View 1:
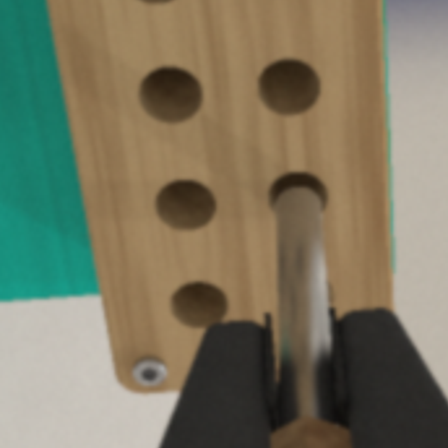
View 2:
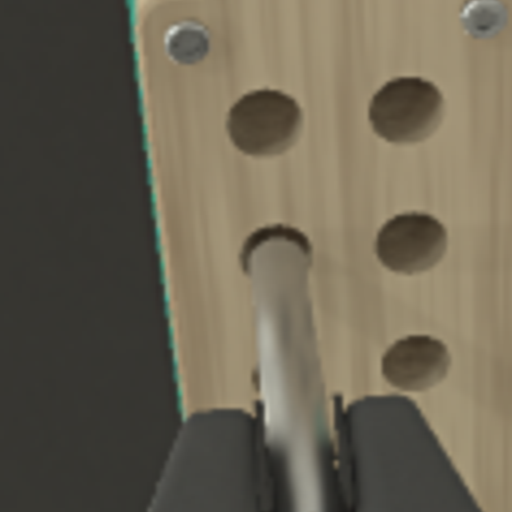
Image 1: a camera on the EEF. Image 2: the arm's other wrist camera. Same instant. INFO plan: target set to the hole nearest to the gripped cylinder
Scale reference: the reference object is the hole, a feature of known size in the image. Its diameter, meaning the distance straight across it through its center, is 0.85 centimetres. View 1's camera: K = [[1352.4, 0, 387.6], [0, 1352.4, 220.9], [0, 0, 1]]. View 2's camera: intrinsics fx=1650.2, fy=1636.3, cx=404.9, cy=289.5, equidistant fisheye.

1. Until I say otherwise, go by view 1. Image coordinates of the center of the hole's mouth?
x=297, y=197
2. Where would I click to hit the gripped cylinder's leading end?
x=298, y=207
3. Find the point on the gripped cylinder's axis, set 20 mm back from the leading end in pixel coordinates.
x=302, y=290
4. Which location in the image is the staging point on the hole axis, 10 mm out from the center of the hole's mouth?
x=299, y=236
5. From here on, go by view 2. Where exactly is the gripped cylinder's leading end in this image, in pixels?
x=277, y=262
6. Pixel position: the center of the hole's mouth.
x=276, y=256
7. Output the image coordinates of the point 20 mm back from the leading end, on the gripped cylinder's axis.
x=289, y=363
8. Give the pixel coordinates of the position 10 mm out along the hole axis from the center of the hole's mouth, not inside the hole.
x=282, y=303
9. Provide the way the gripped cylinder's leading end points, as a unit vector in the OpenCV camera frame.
[-0.13, -0.54, 0.83]
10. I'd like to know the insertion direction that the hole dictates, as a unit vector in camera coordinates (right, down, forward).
[-0.13, -0.54, 0.83]
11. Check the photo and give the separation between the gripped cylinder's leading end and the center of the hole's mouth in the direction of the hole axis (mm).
2.0
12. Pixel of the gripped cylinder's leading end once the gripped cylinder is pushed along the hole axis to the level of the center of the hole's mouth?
x=276, y=253
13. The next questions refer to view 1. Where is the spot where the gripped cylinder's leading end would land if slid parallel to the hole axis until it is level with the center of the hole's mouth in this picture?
x=298, y=199
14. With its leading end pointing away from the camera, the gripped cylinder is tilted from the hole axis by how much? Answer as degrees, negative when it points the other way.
0
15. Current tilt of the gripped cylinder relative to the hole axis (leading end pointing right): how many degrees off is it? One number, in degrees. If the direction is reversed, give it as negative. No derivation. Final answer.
0
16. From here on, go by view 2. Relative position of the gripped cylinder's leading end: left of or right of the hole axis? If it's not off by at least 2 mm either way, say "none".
none
